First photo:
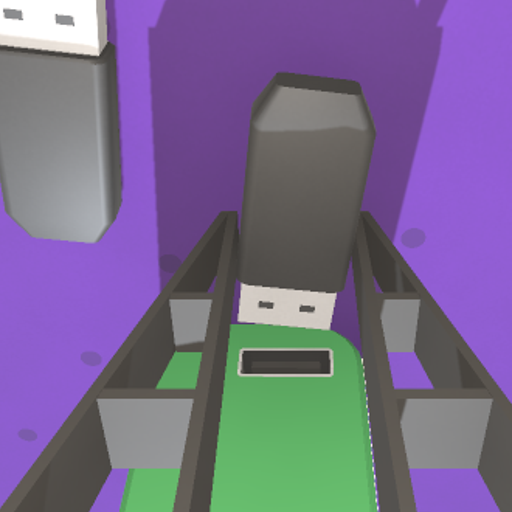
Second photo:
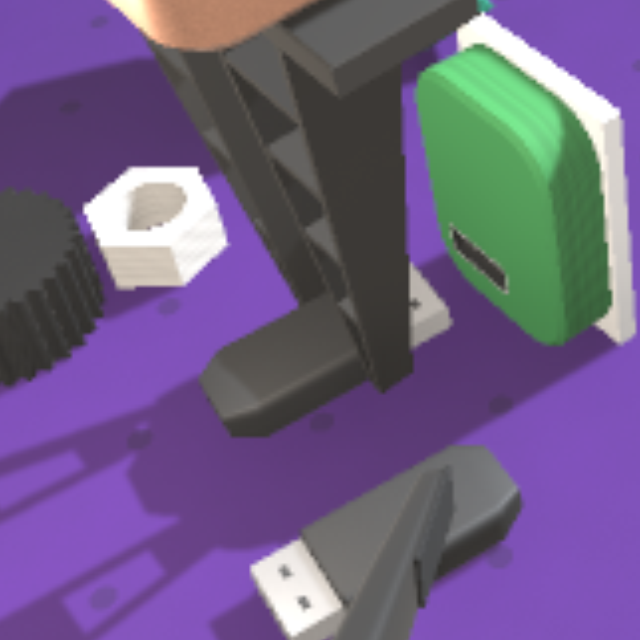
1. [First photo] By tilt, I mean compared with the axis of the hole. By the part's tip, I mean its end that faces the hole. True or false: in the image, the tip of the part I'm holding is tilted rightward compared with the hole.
False

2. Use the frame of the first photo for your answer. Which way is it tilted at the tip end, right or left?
left

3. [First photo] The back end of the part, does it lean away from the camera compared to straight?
Yes

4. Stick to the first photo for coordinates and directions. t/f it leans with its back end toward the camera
false

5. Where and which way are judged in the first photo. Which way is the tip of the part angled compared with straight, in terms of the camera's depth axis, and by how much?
Toward the camera, 3°
